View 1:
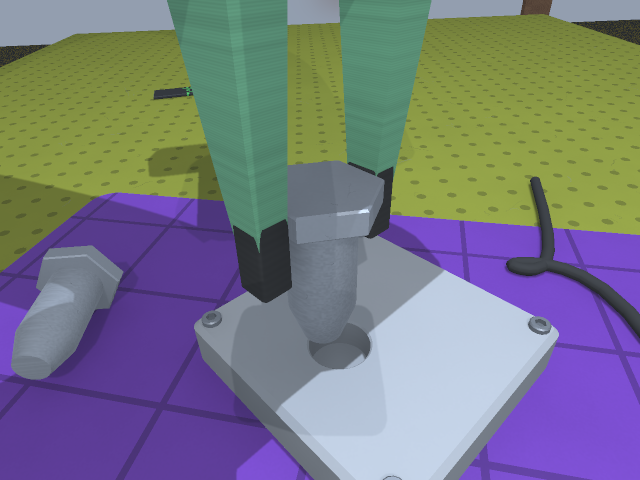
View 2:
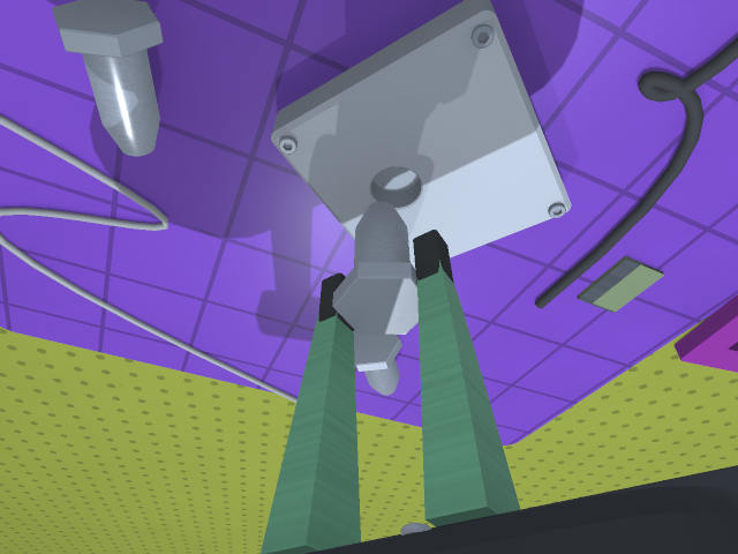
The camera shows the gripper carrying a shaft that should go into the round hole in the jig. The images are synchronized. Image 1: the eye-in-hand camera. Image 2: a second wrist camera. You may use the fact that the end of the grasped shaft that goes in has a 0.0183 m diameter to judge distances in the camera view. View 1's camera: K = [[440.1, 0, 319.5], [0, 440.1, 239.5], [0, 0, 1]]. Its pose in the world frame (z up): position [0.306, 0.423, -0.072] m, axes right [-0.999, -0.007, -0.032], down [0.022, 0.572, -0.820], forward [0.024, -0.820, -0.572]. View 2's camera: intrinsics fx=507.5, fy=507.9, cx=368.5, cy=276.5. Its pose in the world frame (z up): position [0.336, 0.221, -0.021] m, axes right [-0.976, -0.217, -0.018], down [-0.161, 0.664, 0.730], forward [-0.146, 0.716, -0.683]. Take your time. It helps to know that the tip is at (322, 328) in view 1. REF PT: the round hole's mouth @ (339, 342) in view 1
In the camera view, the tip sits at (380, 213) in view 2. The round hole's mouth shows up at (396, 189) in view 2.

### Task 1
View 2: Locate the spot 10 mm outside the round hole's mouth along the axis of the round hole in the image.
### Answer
(396, 206)

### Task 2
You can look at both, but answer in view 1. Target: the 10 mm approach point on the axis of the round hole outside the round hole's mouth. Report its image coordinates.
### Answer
(339, 319)

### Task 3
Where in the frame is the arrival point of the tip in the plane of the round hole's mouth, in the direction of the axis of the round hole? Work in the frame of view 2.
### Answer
(380, 195)

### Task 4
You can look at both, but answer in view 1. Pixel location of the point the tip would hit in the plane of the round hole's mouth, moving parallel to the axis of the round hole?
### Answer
(323, 353)

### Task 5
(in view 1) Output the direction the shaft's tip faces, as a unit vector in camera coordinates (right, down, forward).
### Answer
[0.02, 0.83, 0.56]

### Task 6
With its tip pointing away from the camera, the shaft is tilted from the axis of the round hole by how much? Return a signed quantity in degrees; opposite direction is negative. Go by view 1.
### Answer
-1

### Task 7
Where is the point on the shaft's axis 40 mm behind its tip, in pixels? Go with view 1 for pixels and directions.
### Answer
(320, 204)

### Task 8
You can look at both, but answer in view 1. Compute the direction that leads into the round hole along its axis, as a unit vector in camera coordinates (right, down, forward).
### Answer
[0.03, 0.82, 0.57]

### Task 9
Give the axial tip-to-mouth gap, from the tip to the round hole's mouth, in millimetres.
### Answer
10 mm

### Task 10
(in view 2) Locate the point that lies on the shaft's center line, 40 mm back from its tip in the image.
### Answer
(383, 295)

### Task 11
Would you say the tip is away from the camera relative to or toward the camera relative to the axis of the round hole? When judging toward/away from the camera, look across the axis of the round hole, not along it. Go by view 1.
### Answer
toward

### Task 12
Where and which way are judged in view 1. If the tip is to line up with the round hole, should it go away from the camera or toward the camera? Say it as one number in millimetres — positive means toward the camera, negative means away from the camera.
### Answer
-4

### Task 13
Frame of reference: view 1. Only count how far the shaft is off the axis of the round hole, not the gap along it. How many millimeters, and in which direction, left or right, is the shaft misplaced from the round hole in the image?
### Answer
5 mm, left

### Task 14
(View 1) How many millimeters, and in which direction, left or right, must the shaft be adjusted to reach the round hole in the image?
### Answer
5 mm, right
